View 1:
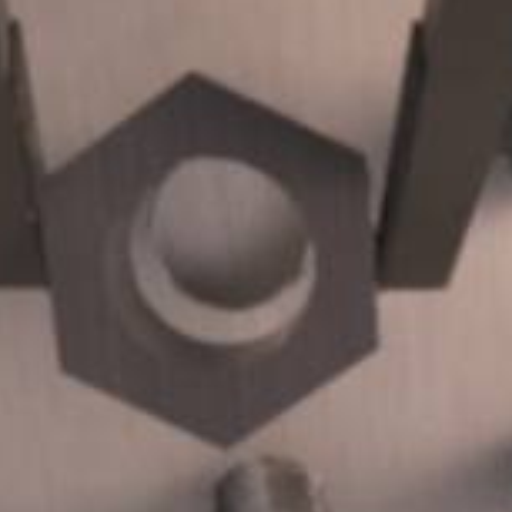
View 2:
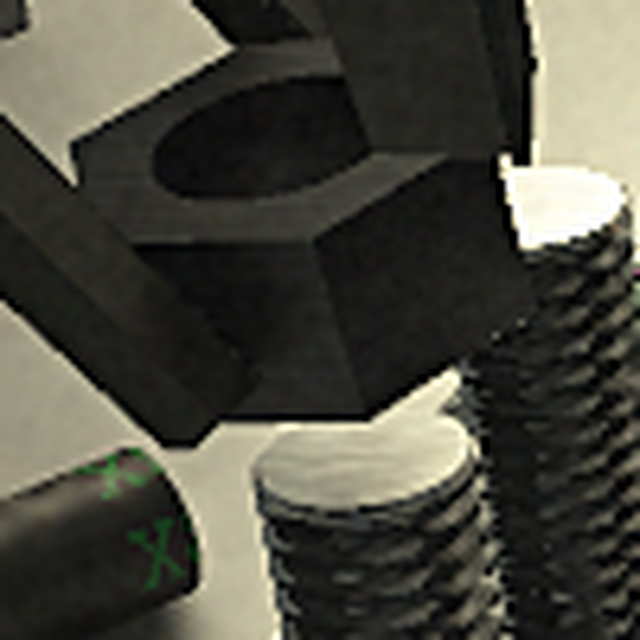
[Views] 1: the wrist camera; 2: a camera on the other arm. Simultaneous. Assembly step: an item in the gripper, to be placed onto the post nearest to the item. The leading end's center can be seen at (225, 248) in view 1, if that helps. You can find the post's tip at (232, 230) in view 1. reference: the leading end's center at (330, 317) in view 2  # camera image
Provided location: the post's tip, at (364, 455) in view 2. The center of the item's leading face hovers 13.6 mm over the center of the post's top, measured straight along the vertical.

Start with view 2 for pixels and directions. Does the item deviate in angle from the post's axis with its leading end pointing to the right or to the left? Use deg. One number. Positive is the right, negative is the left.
6
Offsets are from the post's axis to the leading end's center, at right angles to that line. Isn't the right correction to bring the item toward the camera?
No
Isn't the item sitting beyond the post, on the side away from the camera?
No
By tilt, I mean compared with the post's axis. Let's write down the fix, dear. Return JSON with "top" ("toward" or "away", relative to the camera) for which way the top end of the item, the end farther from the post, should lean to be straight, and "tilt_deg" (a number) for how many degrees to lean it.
{"top": "away", "tilt_deg": 3}
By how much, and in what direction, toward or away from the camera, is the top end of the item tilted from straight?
3° toward the camera
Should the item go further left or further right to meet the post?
right
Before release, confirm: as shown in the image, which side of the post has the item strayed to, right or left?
Left
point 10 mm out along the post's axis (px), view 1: (234, 244)
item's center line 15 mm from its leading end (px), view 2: (282, 158)
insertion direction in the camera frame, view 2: [0.07, 0.83, 0.55]
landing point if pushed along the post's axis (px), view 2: (356, 461)
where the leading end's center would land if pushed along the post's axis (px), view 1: (223, 228)
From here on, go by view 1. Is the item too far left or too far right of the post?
left
